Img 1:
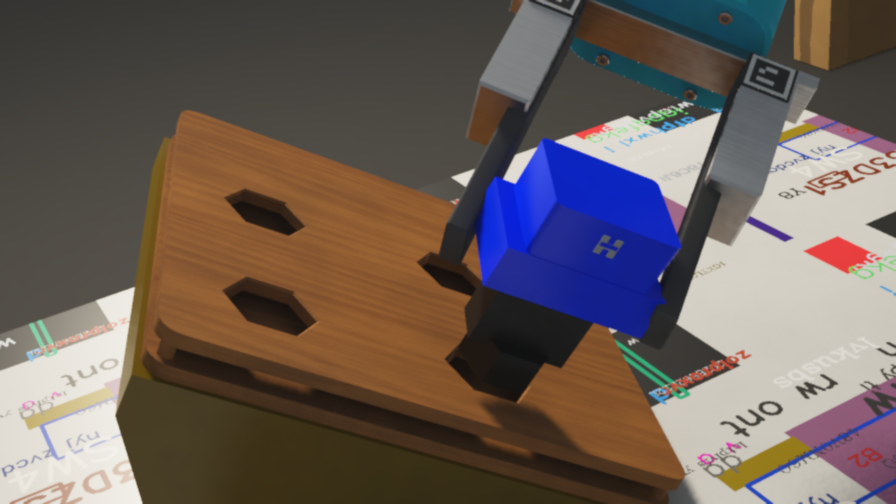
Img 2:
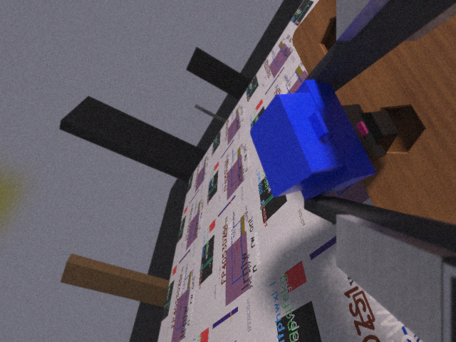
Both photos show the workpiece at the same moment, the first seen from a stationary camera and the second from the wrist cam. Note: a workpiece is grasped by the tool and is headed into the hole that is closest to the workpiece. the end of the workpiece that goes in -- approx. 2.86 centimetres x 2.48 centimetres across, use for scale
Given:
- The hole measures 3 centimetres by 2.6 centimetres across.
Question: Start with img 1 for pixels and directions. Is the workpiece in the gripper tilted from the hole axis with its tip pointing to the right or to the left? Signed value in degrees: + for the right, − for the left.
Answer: -5

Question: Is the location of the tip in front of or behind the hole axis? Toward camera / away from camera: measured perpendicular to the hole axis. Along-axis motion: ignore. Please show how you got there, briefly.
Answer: Img 1: tip at (496, 361), hole at (488, 372)
Img 2: tip at (375, 132), hole at (393, 130)
Let g be the gap along the axis, d the offset away from img 1's camera, and s the offset to the right in img 1
s ≈ 0.8 mm
In img 1 it looks 4.3 mm out along the axis: 0.9 g + 0.43 d = 4.3
In img 2 it looks 8.9 mm out along the axis: 0.39 g - 0.91 d - 0.11 s = 8.9
Solving: g = 7.9 mm, d = -6.5 mm
=> in front

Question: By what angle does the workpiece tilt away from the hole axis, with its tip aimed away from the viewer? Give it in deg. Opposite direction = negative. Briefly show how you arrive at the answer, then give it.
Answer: If it were straight, the workpiece would be seen about 65° from end-on
It's seen about 55° from end-on
Its back end leans 65 - 55 = 10° toward the viewer, so its tip points away from the viewer
=> 10
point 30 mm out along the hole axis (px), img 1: (529, 296)
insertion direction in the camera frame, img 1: [-0.41, 0.83, 0.36]
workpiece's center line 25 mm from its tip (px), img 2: (344, 137)
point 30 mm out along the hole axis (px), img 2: (366, 130)
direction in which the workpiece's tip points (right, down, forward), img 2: [0.91, -0.17, 0.38]
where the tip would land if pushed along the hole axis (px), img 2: (381, 132)
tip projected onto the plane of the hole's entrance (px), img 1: (486, 381)
